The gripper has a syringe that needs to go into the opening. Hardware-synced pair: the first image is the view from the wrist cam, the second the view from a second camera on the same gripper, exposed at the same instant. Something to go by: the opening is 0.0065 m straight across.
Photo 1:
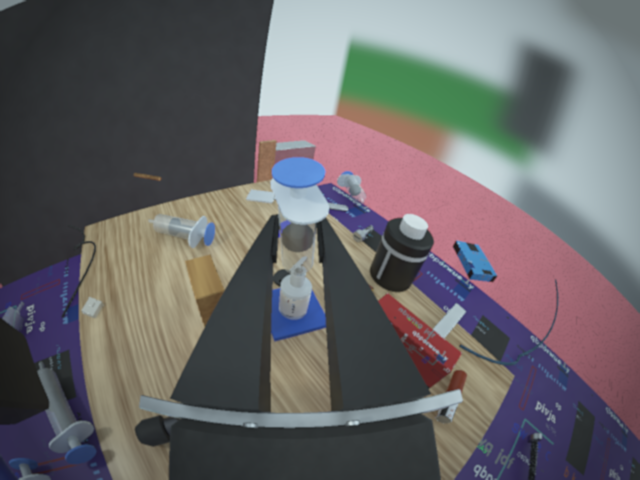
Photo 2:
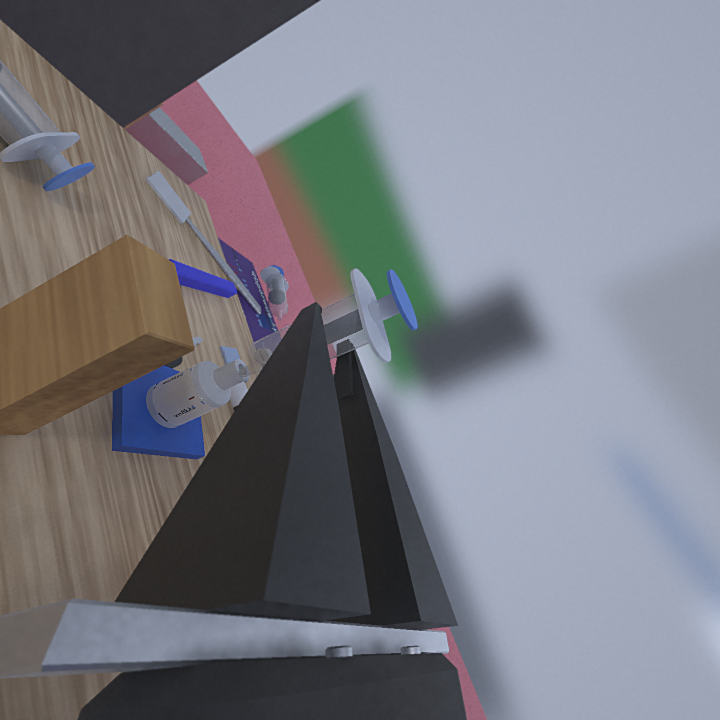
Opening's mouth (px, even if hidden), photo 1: [298, 270]
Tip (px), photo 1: [297, 273]
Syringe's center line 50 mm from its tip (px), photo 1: [297, 227]
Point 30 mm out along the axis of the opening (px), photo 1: [303, 240]
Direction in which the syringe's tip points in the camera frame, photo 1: [-0.07, 0.67, 0.74]
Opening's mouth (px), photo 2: [242, 369]
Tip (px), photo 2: [241, 373]
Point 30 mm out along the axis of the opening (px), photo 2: [292, 345]
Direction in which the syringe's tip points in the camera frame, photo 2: [-0.87, 0.36, 0.34]
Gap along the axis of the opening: 0.6 mm
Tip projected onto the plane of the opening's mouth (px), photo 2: [240, 373]
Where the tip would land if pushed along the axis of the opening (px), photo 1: [297, 274]
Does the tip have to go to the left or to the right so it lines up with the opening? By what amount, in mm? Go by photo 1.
Right, 0.4 mm
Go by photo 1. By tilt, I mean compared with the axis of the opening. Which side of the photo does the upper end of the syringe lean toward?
The left.
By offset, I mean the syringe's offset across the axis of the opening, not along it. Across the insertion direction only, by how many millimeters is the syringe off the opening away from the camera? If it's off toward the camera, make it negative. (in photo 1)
-4.1 mm
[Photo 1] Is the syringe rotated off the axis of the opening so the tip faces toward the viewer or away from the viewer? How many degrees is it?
Away, 10°
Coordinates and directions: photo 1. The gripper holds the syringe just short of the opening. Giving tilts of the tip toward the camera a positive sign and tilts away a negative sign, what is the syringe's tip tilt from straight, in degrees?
-10°
